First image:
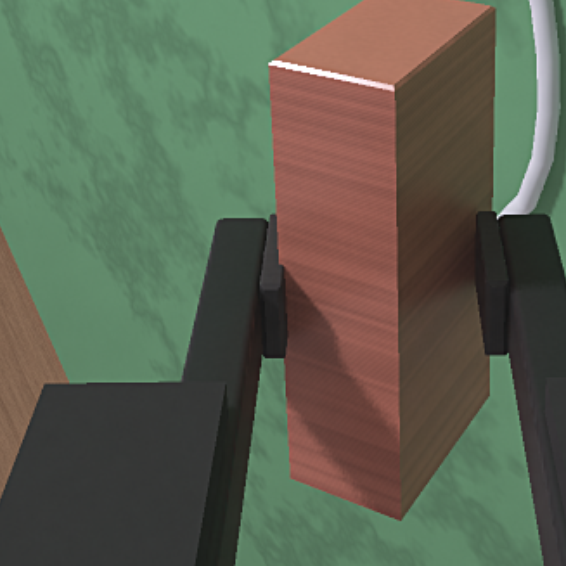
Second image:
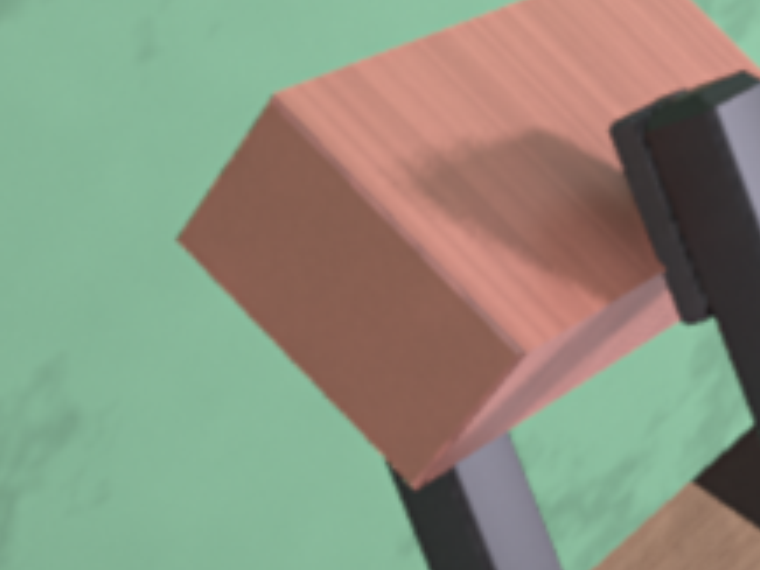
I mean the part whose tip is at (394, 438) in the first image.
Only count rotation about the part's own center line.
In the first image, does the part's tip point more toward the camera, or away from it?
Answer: away

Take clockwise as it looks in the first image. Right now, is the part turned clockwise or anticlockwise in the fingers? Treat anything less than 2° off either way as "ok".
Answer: clockwise
